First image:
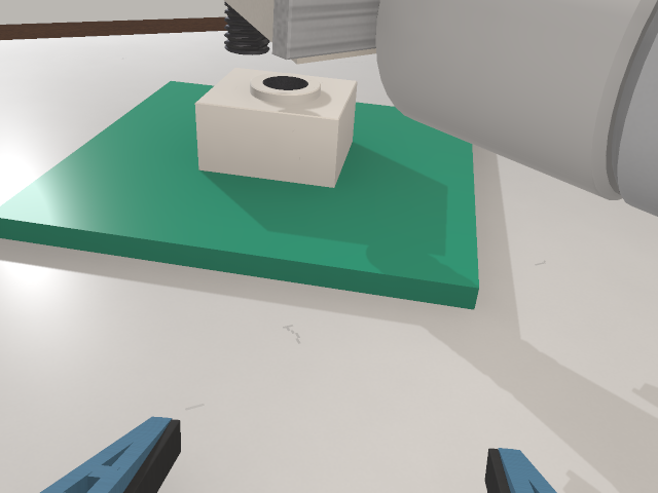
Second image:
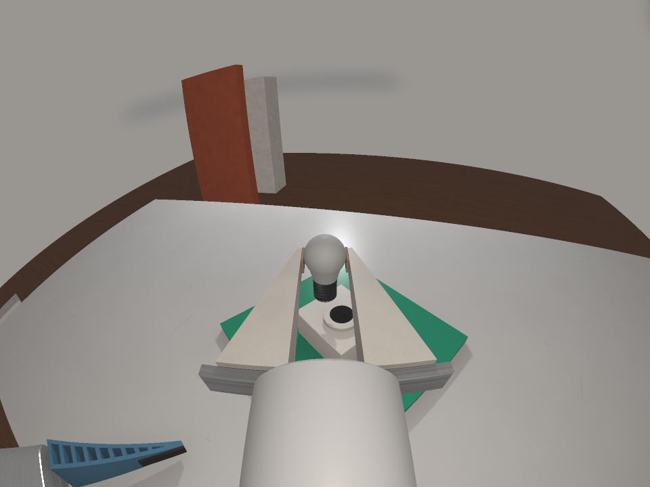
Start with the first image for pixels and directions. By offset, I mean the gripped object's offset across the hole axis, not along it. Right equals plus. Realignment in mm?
14 mm
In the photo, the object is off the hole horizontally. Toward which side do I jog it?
The right side
